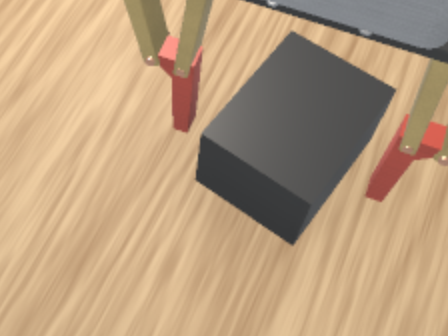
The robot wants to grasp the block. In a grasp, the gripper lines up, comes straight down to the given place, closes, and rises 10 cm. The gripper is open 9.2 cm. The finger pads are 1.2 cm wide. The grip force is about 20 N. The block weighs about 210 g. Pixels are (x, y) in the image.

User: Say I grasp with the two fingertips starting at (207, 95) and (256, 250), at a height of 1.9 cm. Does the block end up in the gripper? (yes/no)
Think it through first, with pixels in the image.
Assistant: Way in: clear.
The fingers overlap it by 2.8 cm from their tips.
They meet a corner or a slope.
That's too steep for friction to hold.
Answer: no
